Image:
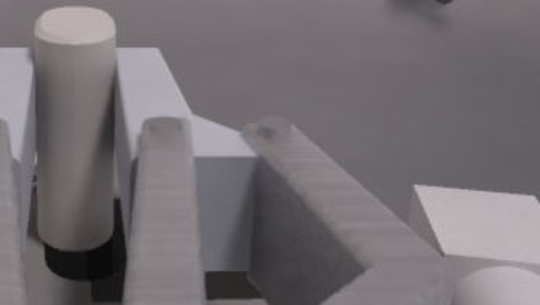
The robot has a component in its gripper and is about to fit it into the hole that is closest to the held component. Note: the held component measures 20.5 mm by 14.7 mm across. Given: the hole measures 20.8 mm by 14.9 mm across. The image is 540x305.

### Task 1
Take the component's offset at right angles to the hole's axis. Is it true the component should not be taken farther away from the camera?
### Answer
Yes
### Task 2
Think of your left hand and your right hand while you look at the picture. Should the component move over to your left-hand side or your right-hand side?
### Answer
It should move over to the right-hand side.
